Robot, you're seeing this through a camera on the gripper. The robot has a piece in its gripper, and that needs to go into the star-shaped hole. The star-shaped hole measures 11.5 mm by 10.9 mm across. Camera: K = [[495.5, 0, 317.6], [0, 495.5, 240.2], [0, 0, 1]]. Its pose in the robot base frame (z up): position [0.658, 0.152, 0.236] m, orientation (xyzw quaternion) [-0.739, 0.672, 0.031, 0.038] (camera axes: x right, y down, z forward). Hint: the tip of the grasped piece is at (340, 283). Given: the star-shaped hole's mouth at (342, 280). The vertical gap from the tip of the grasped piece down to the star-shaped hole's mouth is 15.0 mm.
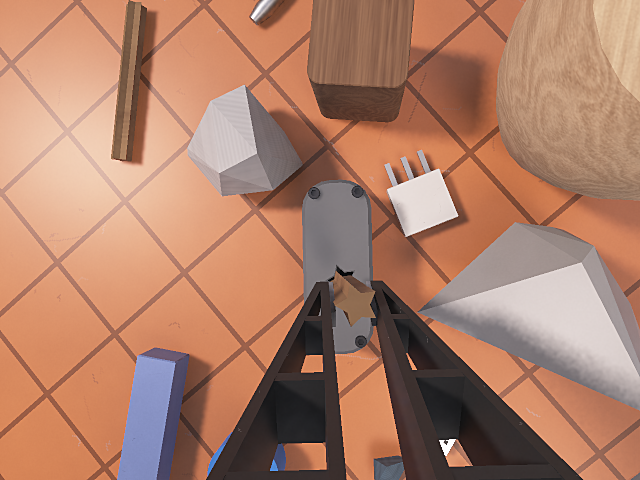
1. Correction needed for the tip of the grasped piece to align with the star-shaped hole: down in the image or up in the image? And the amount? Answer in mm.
0 mm
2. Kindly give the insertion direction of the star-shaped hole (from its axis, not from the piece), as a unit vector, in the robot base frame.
[0.00, 0.00, -1.00]
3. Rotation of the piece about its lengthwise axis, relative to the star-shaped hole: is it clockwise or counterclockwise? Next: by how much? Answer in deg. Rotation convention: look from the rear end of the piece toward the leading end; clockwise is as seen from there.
0.0°
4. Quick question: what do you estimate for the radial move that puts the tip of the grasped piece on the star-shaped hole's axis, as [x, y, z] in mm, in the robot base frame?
[0.2, 0.1, 0.0]
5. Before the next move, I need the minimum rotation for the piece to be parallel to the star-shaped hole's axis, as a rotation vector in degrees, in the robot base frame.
[-6, -1, 0]
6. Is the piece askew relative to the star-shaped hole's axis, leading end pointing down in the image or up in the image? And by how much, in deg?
Down, 0.5°
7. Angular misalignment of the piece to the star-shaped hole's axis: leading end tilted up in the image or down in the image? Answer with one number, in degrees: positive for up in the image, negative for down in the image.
-0.5
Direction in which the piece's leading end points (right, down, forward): [-0.01, 0.02, 1.00]
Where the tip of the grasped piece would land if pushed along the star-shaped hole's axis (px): (342, 280)
